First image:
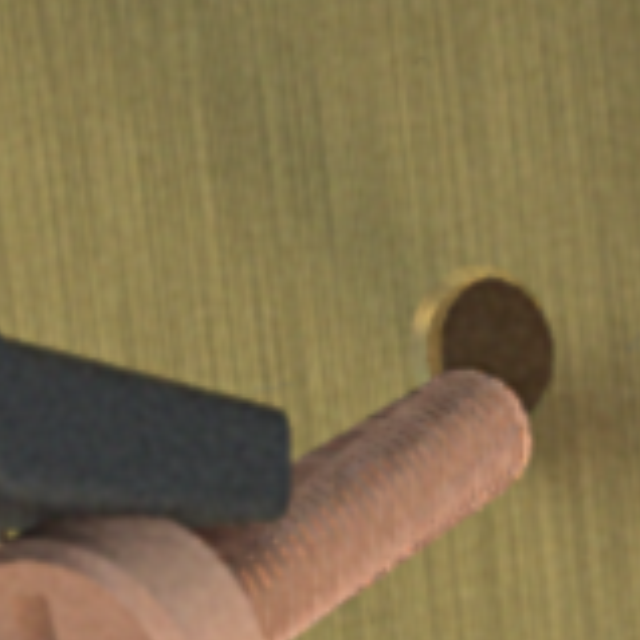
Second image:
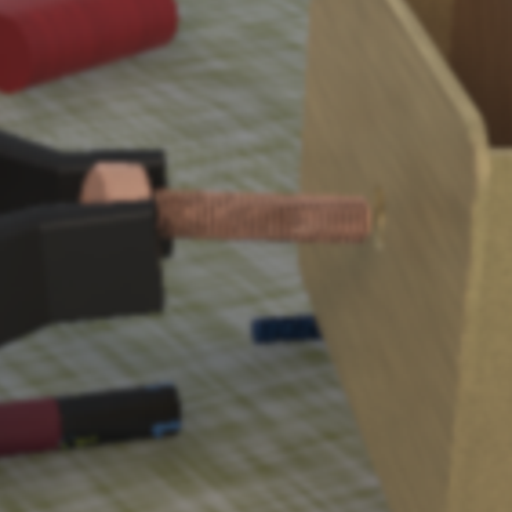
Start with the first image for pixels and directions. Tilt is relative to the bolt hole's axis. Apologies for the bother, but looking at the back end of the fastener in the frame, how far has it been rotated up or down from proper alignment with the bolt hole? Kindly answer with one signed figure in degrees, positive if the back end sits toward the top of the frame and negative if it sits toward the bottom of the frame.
-11°
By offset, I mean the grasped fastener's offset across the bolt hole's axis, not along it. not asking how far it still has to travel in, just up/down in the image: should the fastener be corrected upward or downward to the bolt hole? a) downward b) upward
b
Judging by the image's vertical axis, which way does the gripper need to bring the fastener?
Up
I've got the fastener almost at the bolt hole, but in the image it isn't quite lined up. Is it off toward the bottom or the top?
bottom
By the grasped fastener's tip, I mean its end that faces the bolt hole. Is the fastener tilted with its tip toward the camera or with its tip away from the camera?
It's tilted 7° with its tip away from the camera.
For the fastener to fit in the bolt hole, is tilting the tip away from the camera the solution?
No
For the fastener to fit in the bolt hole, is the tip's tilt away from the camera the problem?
Yes
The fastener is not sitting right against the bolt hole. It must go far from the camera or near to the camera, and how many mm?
Far from the camera, by 1 mm.
